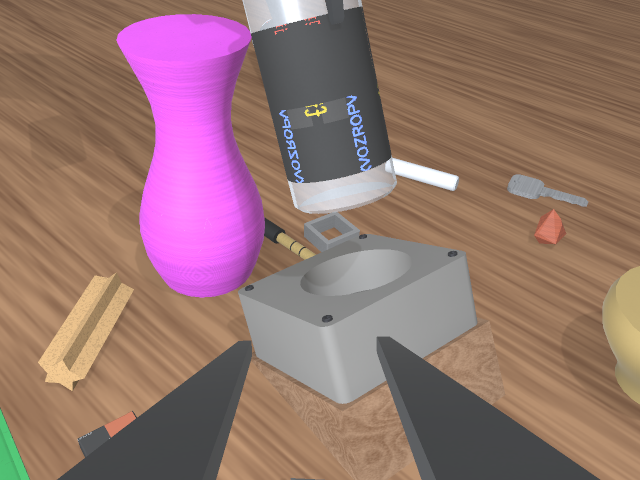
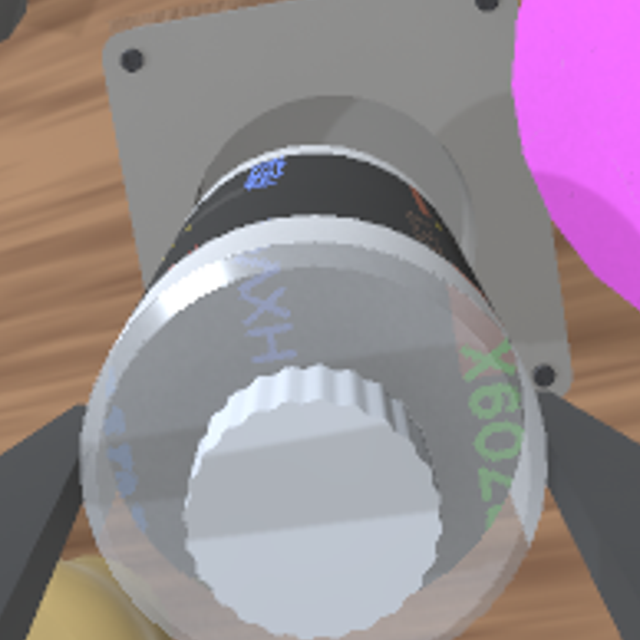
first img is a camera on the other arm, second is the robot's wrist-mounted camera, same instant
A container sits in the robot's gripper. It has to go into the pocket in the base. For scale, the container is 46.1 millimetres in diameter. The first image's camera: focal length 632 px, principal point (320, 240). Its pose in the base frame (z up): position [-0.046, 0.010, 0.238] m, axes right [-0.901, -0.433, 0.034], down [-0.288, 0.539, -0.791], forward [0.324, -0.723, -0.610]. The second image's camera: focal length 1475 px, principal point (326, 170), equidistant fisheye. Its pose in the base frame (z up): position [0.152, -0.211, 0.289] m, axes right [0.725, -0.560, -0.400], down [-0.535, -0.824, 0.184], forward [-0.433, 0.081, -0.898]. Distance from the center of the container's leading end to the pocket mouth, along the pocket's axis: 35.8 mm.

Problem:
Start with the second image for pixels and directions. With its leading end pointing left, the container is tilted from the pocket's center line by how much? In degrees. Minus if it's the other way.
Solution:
-0.7

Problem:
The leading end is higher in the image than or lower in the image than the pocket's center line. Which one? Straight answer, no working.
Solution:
Lower

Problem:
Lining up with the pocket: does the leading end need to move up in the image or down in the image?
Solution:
Up

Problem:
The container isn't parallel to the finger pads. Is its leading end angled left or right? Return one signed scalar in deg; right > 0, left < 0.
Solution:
0.7

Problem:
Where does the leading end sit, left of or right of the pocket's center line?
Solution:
Left

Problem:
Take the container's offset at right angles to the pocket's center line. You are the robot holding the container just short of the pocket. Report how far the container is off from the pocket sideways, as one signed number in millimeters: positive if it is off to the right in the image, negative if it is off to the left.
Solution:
-4 mm

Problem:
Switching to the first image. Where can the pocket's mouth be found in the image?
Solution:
(355, 270)

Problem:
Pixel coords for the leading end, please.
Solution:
(346, 197)

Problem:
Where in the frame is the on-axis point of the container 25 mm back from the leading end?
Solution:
(333, 141)

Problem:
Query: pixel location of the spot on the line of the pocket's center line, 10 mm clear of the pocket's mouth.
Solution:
(351, 250)

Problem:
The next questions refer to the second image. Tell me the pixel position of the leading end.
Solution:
(315, 287)

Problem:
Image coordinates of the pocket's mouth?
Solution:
(333, 238)

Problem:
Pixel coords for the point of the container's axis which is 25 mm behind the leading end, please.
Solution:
(315, 322)

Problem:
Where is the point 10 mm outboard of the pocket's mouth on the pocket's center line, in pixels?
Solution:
(334, 248)

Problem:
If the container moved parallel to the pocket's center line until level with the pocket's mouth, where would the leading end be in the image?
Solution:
(313, 247)

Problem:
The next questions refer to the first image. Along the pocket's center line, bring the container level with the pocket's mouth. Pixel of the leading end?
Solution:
(362, 271)
